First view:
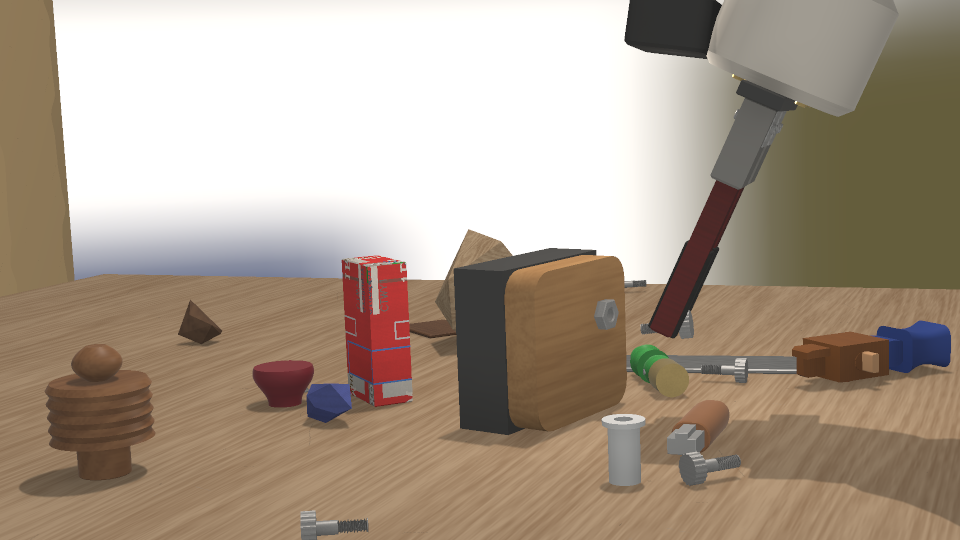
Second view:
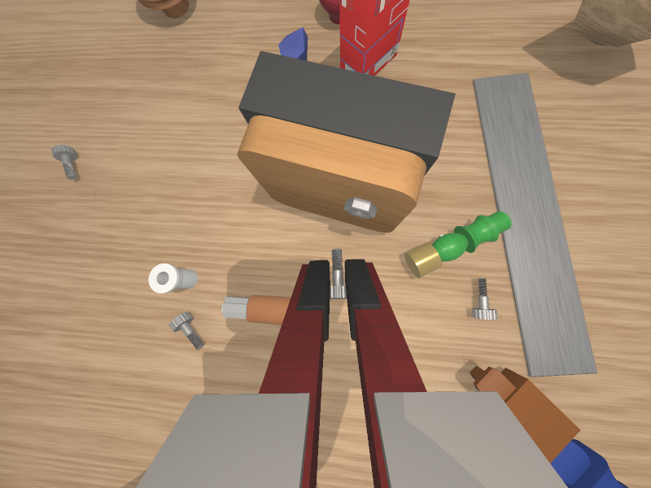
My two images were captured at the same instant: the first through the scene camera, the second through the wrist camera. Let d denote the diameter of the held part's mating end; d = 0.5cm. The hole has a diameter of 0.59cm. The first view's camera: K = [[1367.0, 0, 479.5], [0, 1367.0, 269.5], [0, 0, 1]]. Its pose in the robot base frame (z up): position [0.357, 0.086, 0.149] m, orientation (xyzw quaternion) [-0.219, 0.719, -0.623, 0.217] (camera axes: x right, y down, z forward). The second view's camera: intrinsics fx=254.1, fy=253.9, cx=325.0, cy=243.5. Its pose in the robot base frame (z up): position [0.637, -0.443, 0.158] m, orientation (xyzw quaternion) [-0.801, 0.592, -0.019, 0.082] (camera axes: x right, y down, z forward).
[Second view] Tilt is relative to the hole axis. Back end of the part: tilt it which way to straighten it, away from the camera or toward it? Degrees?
Away from the camera, 8°

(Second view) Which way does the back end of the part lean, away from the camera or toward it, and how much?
Toward the camera, 8 degrees.

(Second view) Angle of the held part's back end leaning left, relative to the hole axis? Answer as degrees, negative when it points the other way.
-19

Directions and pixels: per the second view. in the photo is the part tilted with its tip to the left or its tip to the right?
left

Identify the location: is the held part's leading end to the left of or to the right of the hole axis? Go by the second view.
Left

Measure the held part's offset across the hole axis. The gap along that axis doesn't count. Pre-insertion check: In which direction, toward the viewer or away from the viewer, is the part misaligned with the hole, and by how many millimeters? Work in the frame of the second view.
Away from the viewer, 4.7 mm

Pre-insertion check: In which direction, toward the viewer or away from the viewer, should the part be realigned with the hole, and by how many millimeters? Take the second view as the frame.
Toward the viewer, 4.7 mm
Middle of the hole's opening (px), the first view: x=611, y=314
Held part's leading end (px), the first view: x=641, y=329
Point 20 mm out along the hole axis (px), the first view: x=650, y=317
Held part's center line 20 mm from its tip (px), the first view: x=686, y=324
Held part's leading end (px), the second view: x=336, y=249
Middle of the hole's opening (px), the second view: x=359, y=213
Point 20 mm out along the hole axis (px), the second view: x=346, y=255
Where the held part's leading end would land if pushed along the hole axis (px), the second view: x=348, y=213
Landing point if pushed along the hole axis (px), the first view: x=605, y=326

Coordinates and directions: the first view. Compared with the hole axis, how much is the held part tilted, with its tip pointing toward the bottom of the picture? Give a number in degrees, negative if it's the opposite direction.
10

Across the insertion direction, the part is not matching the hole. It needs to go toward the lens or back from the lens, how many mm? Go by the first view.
Back from the lens, 4.1 mm.

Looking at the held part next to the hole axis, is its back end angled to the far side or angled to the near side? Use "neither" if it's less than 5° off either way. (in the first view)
Far side
